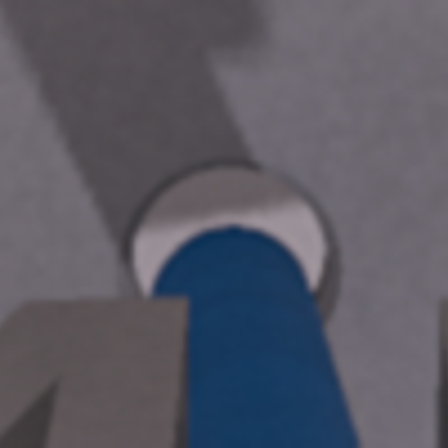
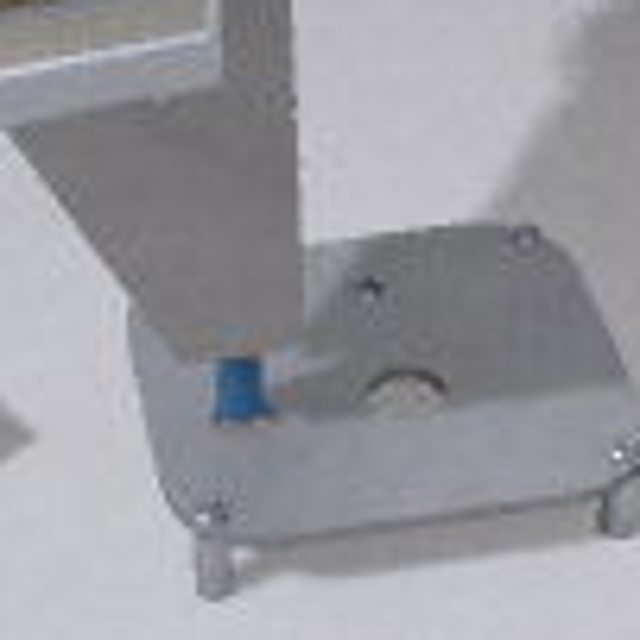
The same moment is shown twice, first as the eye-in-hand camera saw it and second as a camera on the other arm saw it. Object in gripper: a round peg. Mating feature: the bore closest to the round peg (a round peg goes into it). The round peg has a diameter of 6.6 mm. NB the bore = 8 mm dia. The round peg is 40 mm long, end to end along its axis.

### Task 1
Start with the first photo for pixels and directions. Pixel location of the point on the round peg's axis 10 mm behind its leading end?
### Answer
(252, 408)
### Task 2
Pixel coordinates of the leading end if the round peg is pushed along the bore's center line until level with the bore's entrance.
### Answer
(228, 287)
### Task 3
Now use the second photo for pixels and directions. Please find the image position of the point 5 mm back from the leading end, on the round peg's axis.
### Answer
(239, 385)
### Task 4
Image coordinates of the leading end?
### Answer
(239, 409)
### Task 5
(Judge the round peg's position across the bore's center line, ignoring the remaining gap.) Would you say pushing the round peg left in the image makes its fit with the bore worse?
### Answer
Yes
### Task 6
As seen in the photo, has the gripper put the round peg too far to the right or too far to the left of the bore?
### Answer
It has put it too far to the left.
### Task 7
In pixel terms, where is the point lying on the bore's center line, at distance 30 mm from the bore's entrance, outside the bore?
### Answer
(238, 254)
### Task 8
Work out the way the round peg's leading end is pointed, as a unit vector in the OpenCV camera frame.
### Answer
[0.04, 0.71, 0.71]
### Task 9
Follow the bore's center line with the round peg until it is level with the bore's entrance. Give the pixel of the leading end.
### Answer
(239, 417)
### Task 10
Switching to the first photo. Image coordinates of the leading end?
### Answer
(229, 302)
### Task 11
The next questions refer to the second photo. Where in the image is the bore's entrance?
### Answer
(244, 417)
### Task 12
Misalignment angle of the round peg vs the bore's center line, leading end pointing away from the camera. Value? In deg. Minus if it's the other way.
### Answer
+4.3
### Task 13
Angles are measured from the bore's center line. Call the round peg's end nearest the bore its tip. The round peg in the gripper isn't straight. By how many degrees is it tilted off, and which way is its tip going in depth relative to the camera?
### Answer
4.3°, tip away from the camera
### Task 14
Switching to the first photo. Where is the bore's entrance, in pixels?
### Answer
(229, 270)
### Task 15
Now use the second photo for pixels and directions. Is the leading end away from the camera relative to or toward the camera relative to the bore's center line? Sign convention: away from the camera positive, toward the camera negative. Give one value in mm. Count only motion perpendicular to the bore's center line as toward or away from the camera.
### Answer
0.0
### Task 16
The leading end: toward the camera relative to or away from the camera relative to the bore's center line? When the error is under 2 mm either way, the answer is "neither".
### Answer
neither
